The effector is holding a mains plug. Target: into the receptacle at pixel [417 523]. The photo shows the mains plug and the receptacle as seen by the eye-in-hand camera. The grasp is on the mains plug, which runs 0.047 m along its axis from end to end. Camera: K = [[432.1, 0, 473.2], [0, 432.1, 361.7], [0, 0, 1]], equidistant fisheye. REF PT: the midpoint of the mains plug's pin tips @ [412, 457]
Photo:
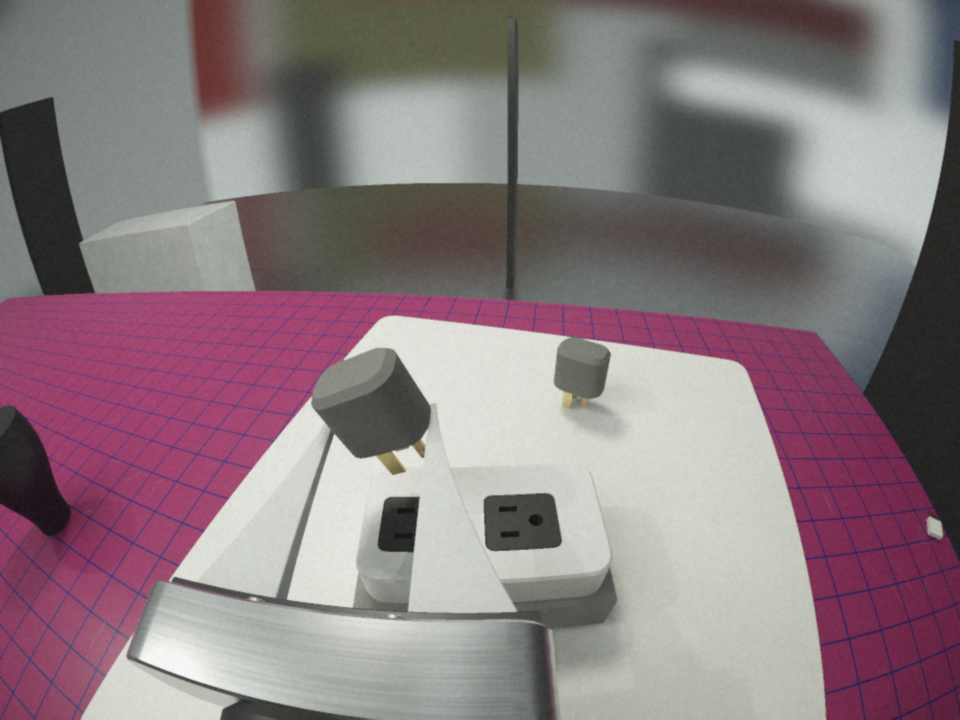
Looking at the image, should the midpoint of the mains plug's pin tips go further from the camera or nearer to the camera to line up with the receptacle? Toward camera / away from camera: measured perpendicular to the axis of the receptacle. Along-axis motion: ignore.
nearer
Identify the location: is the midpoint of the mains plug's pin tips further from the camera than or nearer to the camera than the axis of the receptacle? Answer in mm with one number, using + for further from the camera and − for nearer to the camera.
+17.8
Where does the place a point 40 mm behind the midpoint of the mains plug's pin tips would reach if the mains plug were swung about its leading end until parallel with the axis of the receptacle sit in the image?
[400, 378]
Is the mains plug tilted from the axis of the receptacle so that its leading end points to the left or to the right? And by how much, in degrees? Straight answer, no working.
right, 22 degrees
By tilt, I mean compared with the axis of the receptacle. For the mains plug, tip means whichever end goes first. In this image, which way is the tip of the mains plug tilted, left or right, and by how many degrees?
Right, 22 degrees
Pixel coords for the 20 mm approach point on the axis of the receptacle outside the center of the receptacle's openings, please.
[411, 493]
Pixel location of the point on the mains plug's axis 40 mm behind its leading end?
[359, 387]
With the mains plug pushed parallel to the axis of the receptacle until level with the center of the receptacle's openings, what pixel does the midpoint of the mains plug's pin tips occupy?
[418, 489]
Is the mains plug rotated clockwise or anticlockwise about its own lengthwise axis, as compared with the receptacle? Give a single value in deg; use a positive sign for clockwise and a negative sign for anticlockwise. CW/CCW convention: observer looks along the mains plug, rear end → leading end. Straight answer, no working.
+1
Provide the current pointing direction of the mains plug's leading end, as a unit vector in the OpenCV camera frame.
[0.39, 0.74, 0.55]
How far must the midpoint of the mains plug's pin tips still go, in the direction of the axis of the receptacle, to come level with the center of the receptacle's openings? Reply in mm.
20.4 mm
